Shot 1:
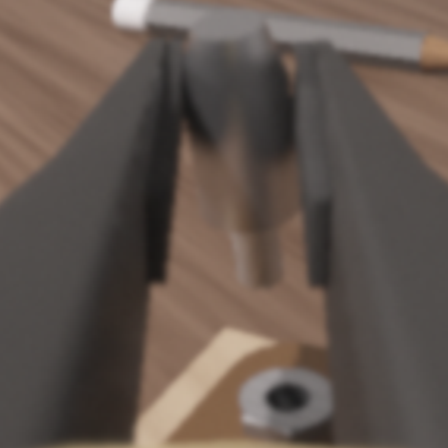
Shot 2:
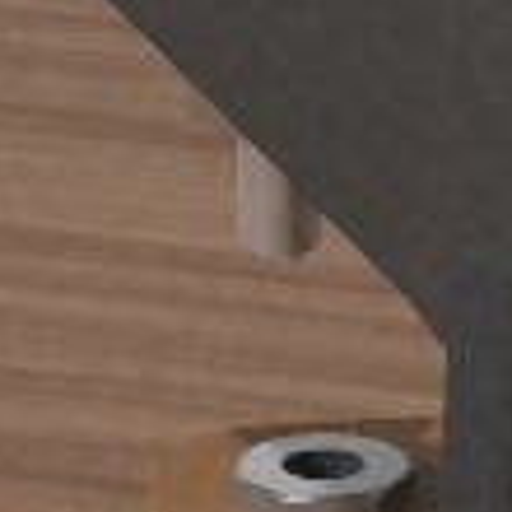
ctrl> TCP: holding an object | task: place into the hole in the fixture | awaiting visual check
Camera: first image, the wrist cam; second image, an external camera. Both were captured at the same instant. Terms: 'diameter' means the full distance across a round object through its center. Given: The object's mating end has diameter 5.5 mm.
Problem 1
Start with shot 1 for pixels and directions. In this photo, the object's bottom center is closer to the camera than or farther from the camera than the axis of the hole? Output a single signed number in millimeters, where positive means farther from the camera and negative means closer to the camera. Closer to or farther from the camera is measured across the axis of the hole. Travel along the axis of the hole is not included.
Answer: 1.1

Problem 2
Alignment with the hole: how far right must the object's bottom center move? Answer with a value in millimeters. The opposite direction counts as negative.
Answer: 2.6

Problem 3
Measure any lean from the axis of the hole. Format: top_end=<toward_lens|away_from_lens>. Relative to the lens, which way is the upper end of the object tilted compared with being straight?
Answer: top_end=toward_lens

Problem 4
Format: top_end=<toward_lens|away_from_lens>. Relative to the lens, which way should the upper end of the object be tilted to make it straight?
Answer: top_end=away_from_lens

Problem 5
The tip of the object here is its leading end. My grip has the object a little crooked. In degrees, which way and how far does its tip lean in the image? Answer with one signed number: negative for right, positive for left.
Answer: -4°

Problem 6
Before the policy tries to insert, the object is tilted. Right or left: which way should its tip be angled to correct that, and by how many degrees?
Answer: Left, 4 degrees
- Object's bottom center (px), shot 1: [262, 280]
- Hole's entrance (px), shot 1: [287, 397]
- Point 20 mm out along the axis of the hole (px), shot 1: [282, 255]
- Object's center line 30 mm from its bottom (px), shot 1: [231, 56]
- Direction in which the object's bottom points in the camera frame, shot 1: [0.12, 0.91, 0.40]
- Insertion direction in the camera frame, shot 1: [0.04, 0.94, 0.33]
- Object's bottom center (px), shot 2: [280, 249]
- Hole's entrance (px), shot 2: [323, 465]
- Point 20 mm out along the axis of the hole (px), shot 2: [320, 189]
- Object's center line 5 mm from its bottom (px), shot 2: [278, 182]
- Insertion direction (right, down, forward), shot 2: [0.00, 0.90, 0.44]
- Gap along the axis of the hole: 15.9 mm
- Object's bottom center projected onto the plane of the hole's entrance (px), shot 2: [283, 468]
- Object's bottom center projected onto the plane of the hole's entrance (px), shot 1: [266, 392]
